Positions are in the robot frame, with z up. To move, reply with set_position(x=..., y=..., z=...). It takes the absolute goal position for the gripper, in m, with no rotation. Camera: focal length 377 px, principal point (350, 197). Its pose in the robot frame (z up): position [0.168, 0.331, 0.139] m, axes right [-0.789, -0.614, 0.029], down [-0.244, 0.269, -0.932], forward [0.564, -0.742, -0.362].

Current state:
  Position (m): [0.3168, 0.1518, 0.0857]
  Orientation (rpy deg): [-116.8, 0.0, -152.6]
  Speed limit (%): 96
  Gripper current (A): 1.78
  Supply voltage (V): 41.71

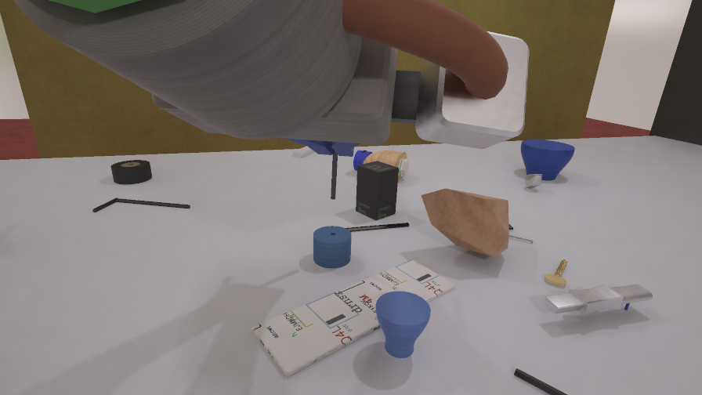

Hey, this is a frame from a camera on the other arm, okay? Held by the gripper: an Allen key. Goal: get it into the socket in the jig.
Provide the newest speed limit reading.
96%
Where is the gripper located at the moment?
[0.3168, 0.1518, 0.0857]
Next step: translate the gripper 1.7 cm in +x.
set_position(x=0.3338, y=0.1518, z=0.0857)
